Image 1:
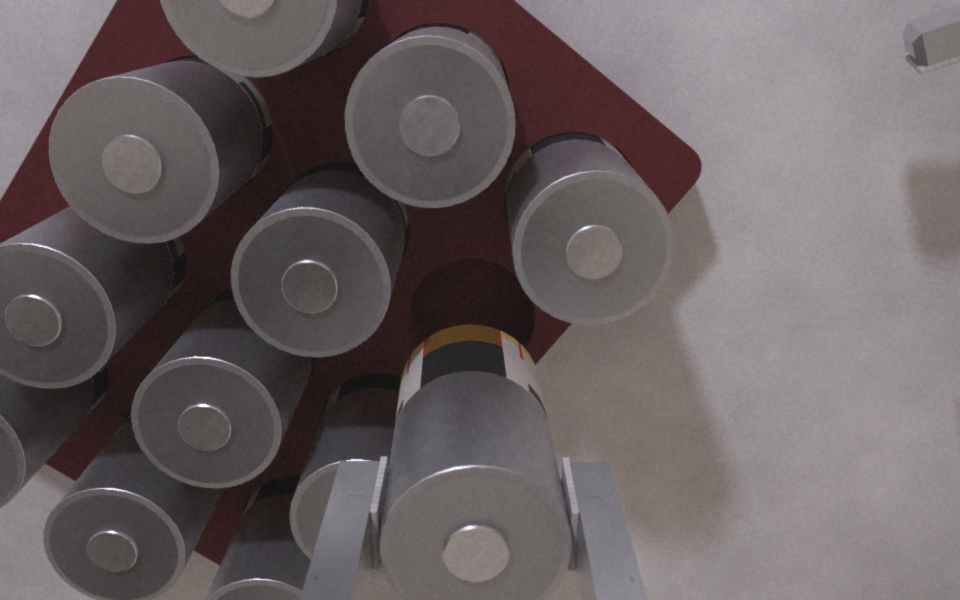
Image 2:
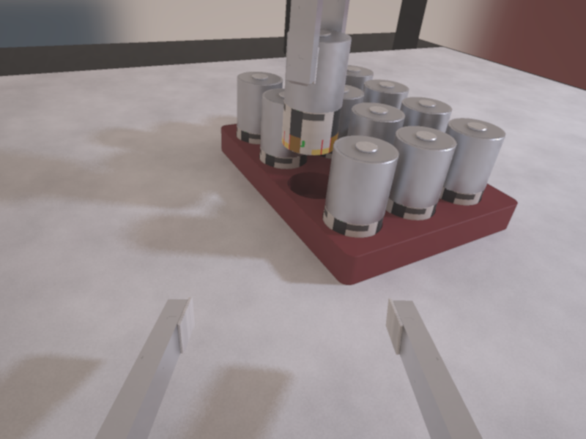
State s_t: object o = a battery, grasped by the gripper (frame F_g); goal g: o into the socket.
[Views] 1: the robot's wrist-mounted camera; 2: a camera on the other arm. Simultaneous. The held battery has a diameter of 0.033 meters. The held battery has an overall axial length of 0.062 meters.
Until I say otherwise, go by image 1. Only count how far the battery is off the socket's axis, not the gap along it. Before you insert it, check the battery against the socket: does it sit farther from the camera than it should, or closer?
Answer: Farther

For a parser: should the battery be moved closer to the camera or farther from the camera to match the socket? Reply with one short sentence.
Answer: It should be moved closer to the camera.
